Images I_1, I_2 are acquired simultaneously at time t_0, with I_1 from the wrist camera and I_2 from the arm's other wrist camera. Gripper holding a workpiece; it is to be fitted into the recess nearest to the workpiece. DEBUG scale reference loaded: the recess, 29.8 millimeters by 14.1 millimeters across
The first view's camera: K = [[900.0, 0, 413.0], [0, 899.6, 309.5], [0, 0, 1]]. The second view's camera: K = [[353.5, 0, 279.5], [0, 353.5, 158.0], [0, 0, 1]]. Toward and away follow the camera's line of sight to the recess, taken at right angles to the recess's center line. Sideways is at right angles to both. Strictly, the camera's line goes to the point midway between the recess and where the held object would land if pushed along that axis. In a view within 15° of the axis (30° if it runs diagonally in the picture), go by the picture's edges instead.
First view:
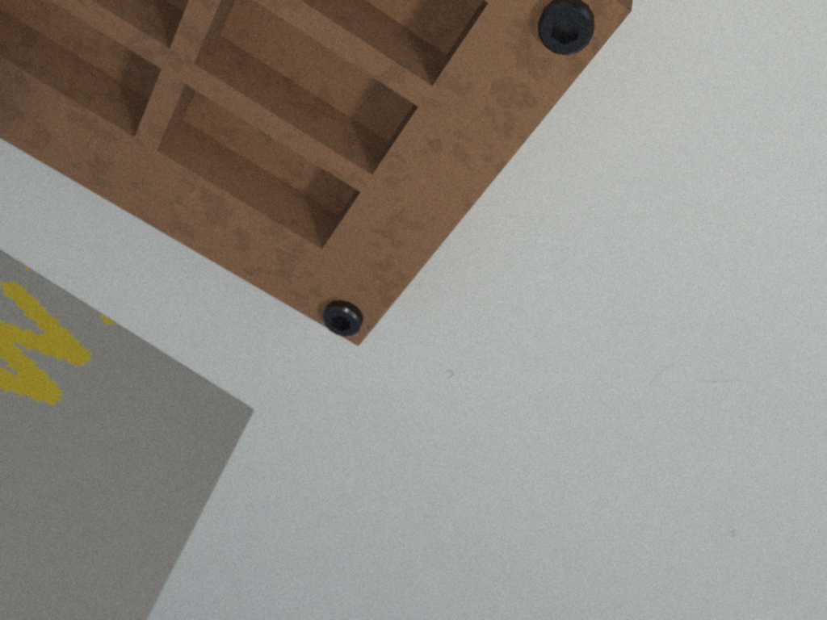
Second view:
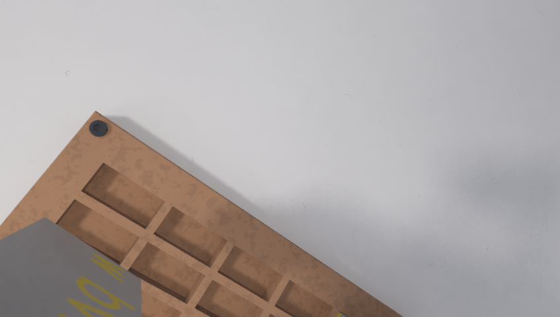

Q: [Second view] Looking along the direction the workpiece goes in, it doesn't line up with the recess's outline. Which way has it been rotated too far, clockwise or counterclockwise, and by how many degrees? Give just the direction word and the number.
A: clockwise 4

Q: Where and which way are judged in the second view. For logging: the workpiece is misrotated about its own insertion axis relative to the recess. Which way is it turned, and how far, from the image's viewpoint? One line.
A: clockwise 4 degrees

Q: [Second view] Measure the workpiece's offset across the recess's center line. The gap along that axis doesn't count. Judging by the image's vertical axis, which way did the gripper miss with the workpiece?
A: Down

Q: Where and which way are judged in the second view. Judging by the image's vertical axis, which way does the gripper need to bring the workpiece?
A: Up

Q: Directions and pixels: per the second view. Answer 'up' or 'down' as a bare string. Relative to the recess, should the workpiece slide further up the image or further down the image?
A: up

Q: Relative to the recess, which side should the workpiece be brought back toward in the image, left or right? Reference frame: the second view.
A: Left

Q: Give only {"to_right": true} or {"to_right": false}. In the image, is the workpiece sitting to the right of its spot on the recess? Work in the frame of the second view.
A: {"to_right": true}
